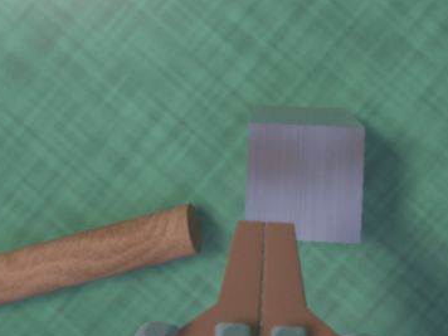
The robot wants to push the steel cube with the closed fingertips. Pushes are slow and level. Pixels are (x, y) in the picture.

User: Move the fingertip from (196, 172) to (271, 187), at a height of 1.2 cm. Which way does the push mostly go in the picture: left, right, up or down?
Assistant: right

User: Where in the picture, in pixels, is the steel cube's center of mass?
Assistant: (301, 166)

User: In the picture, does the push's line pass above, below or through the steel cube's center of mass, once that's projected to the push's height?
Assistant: Below it

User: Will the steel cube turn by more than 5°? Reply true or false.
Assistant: true
